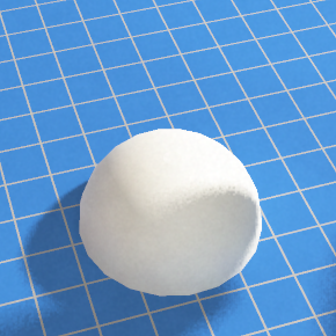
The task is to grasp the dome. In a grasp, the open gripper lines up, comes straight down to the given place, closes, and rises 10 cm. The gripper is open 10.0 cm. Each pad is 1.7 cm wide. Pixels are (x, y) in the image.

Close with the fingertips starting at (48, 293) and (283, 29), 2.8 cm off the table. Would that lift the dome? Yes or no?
No
